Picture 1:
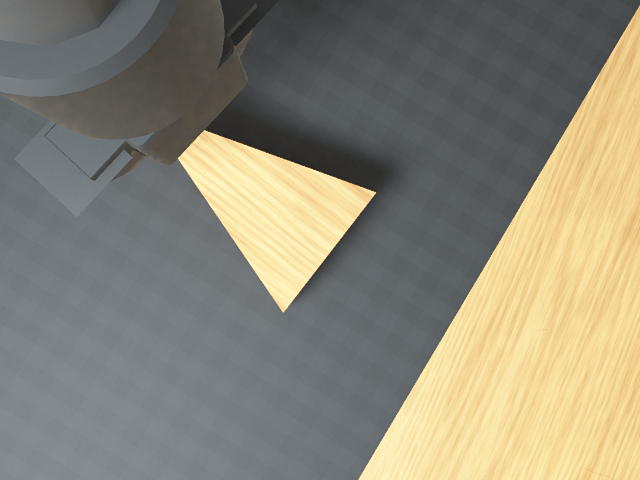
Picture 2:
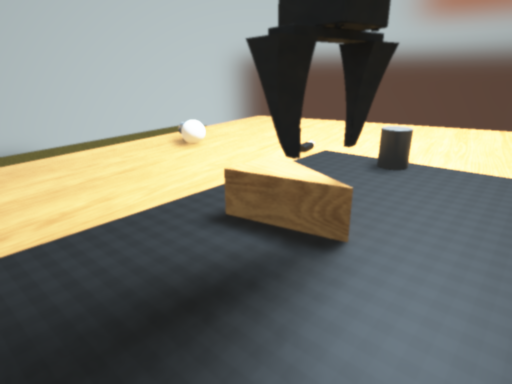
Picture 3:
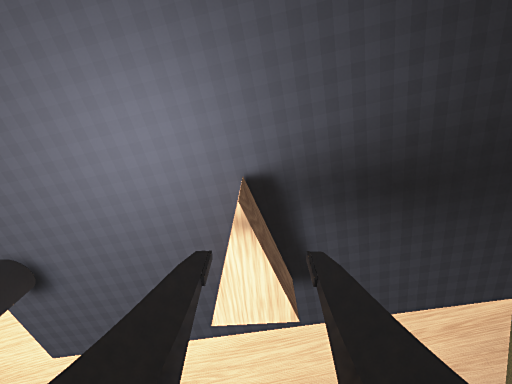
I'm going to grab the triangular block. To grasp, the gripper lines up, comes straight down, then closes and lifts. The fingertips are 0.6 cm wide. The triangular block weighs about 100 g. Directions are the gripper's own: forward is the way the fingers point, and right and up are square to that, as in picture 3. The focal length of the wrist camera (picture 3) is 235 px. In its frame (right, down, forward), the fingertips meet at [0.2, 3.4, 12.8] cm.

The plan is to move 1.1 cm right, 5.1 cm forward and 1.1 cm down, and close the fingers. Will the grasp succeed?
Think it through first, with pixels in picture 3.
Open fingertips: [239, 221] and [306, 221]
Their height above the table: 1.8 cm
Way in: a finger hits the triangular block at [234, 244].
Answer: No.
